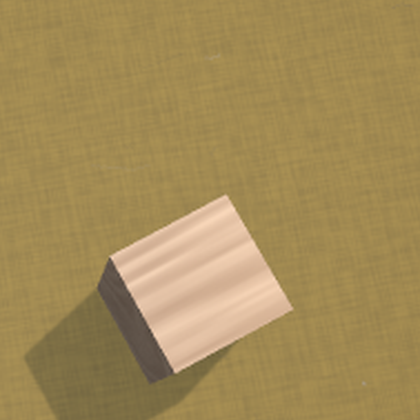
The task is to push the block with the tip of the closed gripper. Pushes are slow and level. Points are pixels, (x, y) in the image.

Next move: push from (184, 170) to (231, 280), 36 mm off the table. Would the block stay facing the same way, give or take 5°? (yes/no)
no
